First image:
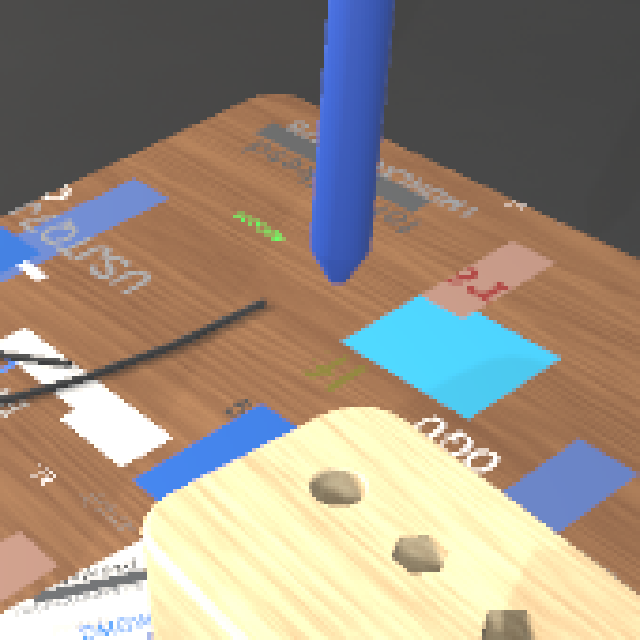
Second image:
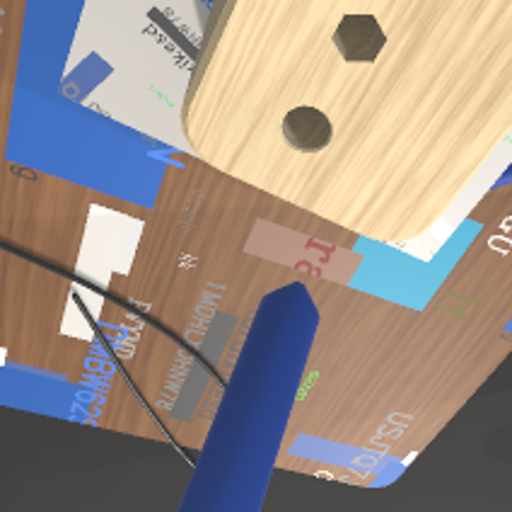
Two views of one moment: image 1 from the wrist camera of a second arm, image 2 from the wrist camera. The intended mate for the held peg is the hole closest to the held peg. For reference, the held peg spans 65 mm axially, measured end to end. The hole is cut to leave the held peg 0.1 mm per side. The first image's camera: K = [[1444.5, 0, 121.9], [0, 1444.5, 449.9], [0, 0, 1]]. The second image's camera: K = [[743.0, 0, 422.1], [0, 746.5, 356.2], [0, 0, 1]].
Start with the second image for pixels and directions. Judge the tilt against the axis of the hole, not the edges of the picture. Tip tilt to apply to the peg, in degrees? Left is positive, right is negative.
+11°

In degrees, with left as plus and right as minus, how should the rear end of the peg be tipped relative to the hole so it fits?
-11°

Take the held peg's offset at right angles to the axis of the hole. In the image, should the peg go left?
Yes

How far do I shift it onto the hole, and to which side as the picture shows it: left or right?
0.7 mm to the left
